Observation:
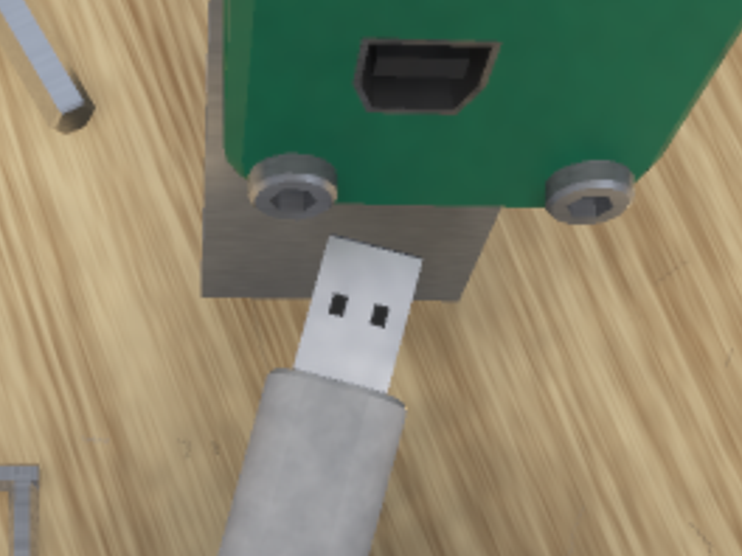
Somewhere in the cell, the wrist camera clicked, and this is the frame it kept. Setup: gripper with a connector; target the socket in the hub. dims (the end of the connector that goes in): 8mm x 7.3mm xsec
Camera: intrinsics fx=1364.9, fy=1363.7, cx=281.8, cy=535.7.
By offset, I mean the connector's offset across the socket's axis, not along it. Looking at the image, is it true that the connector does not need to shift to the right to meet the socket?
No
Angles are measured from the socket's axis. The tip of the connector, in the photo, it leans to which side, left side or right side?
right
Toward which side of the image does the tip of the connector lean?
Right
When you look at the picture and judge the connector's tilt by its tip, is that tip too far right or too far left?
The tip is too far right.
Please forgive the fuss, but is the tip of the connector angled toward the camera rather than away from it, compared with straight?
Yes
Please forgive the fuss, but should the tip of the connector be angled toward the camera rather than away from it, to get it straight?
No
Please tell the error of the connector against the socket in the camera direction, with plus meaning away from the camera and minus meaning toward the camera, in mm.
+23.3 mm
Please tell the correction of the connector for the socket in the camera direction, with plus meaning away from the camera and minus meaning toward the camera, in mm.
-23.3 mm
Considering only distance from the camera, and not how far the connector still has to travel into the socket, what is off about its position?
It is too far from the camera
